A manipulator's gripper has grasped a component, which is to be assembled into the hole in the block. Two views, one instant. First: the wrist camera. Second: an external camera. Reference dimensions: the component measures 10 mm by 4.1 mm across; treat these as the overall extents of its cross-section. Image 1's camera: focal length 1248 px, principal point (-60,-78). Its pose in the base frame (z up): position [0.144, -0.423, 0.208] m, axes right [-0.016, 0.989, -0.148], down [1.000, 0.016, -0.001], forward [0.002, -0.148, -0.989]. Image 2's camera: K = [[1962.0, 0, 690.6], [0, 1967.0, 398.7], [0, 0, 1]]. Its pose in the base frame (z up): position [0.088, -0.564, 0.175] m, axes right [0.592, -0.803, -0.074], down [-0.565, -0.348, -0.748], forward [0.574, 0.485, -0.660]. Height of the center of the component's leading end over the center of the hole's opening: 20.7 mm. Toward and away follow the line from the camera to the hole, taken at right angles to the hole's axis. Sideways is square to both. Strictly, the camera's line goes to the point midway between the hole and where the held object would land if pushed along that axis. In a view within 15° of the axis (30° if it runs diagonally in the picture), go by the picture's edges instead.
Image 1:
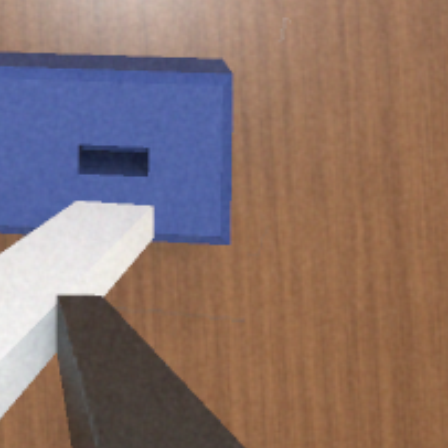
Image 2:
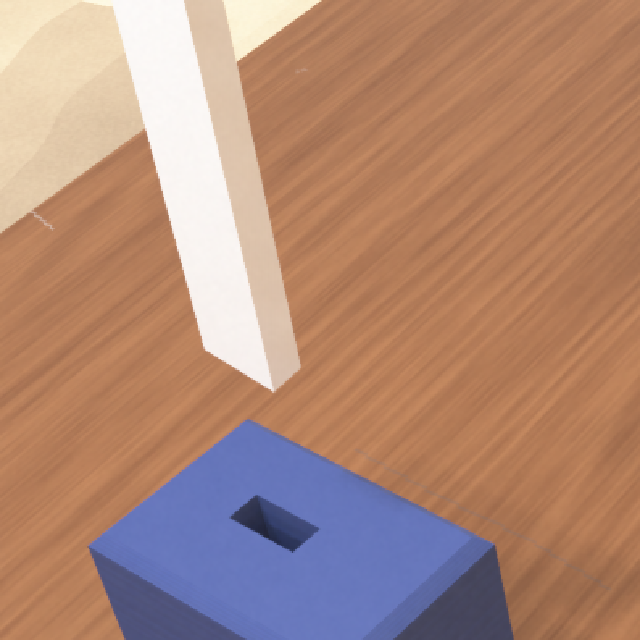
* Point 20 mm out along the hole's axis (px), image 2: (233,388)
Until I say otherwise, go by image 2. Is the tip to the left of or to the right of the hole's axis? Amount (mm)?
2.8 mm right
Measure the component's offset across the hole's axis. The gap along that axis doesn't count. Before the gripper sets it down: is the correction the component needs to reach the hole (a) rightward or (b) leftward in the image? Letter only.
b
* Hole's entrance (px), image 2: (274,523)
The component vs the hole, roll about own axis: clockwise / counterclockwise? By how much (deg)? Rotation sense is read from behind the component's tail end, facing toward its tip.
0.6° counterclockwise
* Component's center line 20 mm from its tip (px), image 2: (221,229)
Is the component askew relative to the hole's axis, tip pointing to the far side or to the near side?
Far side
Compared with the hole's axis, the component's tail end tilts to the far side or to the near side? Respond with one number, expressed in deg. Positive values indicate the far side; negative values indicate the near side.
-9.9
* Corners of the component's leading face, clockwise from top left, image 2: (214,352), (233,336), (293,372), (274,389)
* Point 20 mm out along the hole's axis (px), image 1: (111,189)
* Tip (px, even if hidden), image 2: (253,362)
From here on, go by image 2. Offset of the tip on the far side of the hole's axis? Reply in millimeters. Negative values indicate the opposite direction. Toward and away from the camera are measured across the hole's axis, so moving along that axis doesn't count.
2.5
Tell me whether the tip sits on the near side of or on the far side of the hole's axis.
Far side
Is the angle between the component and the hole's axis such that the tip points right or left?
Left
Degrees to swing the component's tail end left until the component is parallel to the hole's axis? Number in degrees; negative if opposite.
1.7
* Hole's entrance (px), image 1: (113,160)
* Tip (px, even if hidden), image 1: (115,218)
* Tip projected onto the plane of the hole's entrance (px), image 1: (116,185)
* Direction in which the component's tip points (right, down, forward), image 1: [0.30, 0.07, 0.95]
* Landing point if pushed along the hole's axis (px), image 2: (294,501)
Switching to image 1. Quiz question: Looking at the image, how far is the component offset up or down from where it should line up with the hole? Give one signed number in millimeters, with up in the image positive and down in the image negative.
-3.7 mm
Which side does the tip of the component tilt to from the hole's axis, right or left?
Right
